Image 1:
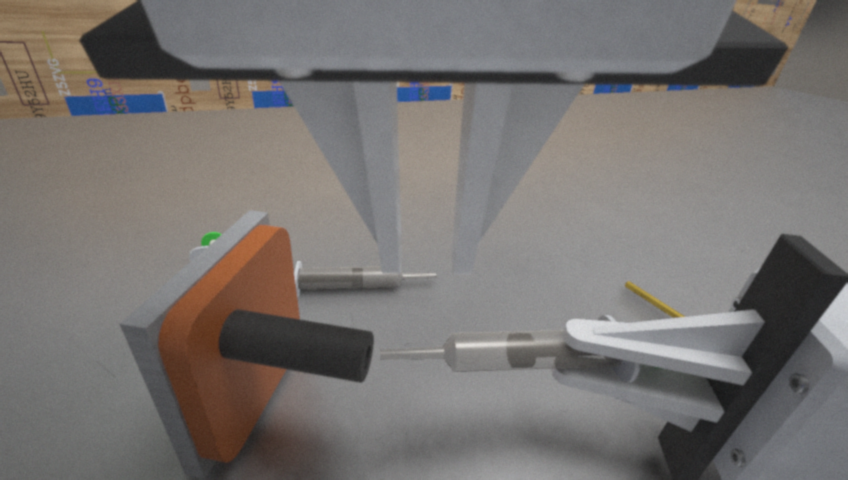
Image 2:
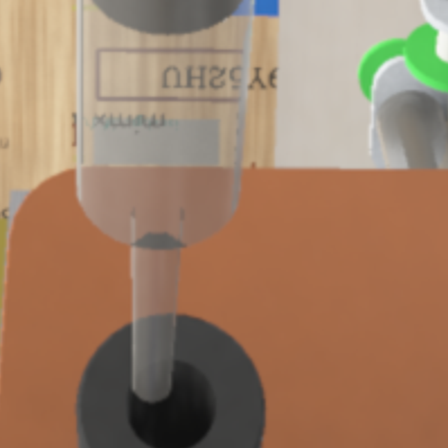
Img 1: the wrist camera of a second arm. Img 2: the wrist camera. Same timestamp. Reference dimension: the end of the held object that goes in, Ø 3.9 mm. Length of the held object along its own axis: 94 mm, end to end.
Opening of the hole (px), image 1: [367, 356]
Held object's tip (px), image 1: [379, 354]
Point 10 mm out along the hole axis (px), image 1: [398, 362]
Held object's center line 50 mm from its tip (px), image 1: [533, 349]
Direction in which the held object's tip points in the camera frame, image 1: [-0.99, 0.00, -0.14]
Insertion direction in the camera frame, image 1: [-0.98, -0.14, 0.11]
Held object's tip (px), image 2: [151, 384]
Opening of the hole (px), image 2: [171, 405]
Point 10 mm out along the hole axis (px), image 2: [172, 357]
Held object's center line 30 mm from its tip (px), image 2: [161, 116]
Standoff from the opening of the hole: 4 mm
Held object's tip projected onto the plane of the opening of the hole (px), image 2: [151, 402]
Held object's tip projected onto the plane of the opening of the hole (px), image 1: [367, 352]
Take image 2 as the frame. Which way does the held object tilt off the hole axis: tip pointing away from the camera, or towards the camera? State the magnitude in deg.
Towards, 16°
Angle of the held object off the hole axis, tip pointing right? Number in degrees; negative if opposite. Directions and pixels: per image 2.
0
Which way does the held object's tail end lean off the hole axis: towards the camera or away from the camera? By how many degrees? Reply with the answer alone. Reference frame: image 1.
Away, 11°
